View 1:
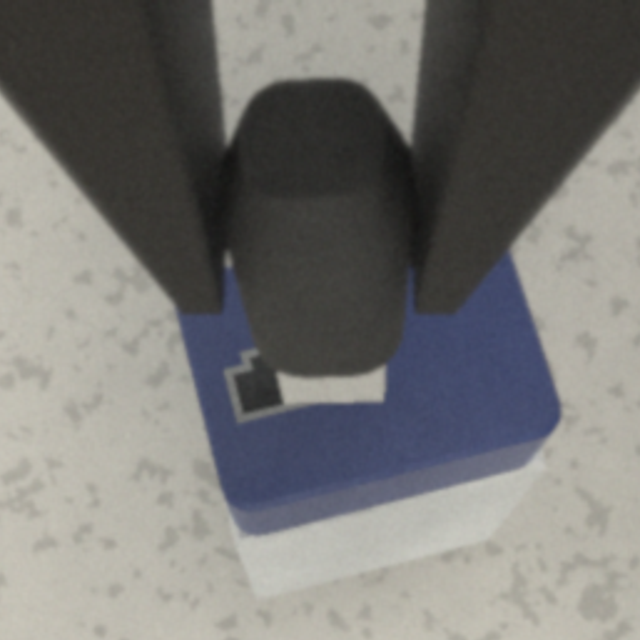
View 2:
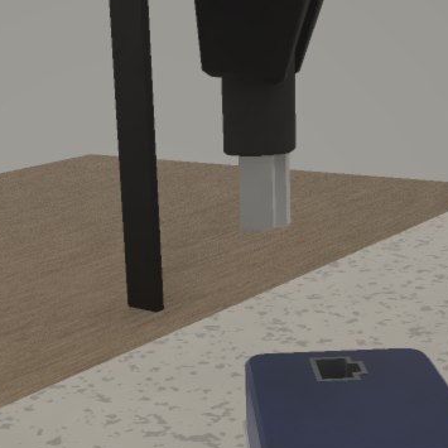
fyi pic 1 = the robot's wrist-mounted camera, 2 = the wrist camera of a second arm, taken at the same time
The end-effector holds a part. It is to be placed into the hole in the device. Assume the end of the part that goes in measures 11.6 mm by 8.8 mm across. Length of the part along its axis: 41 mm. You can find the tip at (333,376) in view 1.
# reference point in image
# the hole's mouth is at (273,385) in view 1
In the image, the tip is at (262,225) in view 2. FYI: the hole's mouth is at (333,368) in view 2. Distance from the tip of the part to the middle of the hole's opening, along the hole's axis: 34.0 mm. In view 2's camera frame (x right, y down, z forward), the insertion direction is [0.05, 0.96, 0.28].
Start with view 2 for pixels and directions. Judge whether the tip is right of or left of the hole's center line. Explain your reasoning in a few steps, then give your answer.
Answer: Tip at (262,225), hole at (333,368)
Gap along the axis ≈ 34.0 mm
Pushed straight in, it lands at (265,380)
Its miss has a component of 69.0 px left
Scale that way ≈ 4.66 px/mm
Offset = 69.0 / 4.66 = 14.8 mm
So: left
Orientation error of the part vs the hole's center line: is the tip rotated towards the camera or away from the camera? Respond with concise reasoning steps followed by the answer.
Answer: If it were straight, the part would be seen about 77° from end-on
It's seen about 80° from end-on
Its rear end leans 80 - 77 = 3° away from the camera, so its tip points towards the camera
So: towards
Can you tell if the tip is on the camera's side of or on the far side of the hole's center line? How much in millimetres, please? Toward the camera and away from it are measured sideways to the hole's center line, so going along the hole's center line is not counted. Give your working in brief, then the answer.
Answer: View 2: tip at (262,225), hole at (333,368)
View 1: tip at (333,376), hole at (273,385)
Let g be the gap along the axis, d the offset away from view 2's camera, and s the offset to the right in view 2
s ≈ -14.8 mm
In view 2 it looks 29.1 mm out along the axis: 0.93 g + 0.36 d + 0.01 s = 29.1
In view 1 it looks 7.1 mm across the axis (right is positive): -1.0 d - 0.02 s = 7.1
Solving: g = 34.1 mm, d = -6.8 mm
So: camera's side, 6.8 mm
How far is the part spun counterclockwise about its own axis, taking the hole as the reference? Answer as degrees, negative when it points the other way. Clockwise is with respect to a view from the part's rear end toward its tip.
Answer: -15
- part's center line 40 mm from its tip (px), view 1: (312,147)
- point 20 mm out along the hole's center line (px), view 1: (266,324)
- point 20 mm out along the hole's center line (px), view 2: (334,281)
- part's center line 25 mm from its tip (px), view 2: (259,101)
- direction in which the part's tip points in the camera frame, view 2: [0.05, 0.97, 0.23]
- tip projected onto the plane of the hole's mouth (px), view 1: (330,468)
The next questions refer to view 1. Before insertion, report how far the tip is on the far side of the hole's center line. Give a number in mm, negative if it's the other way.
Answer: -14.2
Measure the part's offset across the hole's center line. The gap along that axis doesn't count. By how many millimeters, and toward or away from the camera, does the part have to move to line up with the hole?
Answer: 14.2 mm away from the camera.
